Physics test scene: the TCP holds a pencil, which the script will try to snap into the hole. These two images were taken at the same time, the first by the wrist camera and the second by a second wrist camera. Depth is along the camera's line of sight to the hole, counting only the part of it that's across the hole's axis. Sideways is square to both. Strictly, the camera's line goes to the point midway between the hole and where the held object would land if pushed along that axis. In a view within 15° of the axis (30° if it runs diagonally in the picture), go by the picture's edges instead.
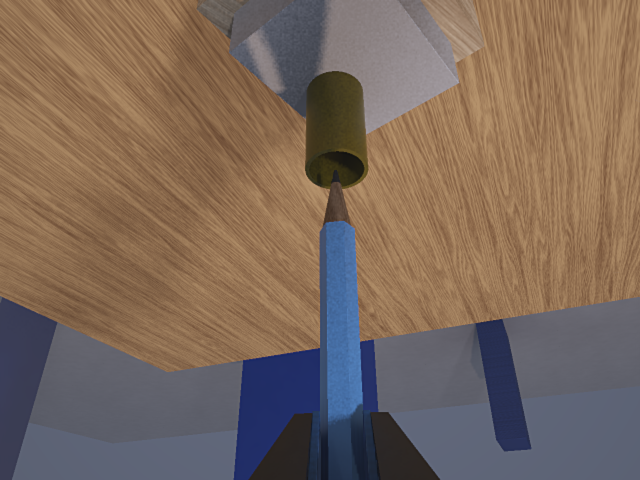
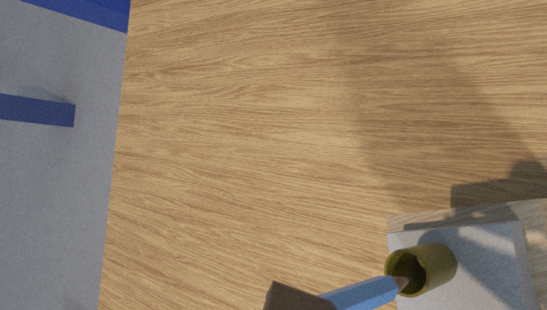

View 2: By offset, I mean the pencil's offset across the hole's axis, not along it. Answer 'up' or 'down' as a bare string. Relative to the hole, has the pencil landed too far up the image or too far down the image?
down
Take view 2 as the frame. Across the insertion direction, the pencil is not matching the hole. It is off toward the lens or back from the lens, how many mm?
Toward the lens, 3 mm.
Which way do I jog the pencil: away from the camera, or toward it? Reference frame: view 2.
away
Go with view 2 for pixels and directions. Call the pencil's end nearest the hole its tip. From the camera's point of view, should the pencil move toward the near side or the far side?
Toward the far side.
